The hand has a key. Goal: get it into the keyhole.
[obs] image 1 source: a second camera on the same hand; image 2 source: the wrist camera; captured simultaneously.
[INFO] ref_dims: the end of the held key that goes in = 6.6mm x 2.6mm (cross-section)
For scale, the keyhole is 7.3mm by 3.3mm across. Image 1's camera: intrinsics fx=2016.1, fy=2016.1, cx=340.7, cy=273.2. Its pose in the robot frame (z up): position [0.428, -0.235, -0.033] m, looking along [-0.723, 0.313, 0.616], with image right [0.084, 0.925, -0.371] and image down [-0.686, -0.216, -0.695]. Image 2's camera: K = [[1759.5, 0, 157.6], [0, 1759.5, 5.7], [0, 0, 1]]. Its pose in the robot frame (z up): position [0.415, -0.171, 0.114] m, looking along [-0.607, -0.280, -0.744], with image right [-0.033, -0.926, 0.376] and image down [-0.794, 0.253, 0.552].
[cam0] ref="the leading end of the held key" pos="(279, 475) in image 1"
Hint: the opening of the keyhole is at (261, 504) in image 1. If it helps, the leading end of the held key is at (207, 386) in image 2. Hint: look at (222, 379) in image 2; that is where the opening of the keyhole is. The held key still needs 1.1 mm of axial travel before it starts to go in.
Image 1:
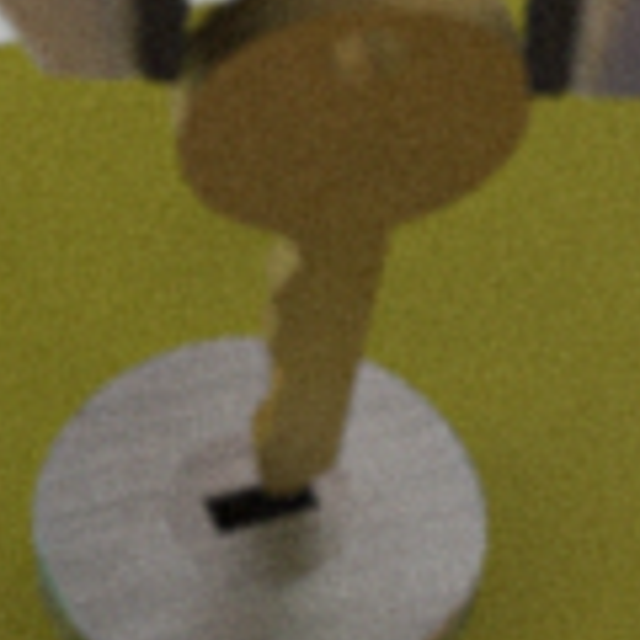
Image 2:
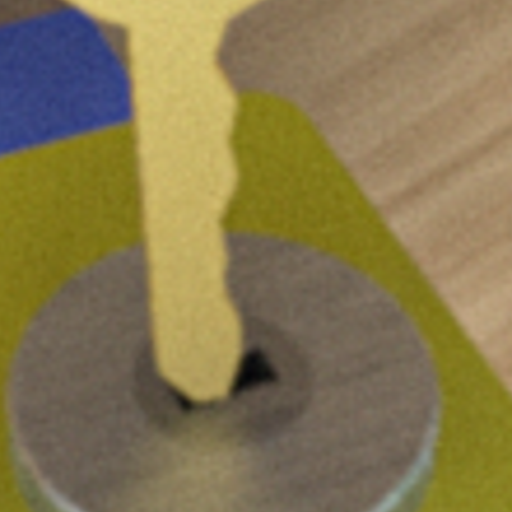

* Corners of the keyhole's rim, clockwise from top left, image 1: (201, 499), (304, 470), (322, 508), (217, 538)
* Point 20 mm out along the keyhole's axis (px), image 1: (273, 299)
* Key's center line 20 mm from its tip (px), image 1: (311, 305)
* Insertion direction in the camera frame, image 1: [-0.06, 0.68, 0.73]
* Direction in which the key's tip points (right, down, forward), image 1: [-0.12, 0.57, 0.81]
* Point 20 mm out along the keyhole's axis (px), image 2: (225, 161)
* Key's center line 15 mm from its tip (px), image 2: (194, 205)
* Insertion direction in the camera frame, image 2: [0.01, 0.80, 0.60]
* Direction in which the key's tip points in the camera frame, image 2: [0.07, 0.87, 0.49]
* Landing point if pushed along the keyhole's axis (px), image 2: (207, 396)
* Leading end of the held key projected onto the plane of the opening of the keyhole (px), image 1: (278, 485)
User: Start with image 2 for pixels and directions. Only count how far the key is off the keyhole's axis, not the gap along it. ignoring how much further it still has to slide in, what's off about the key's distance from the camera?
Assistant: it's too close
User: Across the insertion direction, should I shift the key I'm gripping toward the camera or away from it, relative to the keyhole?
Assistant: I should shift it away from the camera.
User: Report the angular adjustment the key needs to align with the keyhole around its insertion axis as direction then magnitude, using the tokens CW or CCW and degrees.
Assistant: CCW 12
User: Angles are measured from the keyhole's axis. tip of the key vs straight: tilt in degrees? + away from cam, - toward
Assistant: -8°
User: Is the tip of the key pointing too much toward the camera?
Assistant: Yes
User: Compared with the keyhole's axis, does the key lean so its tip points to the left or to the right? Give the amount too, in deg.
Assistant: 4° right
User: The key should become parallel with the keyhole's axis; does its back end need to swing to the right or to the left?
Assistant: Right
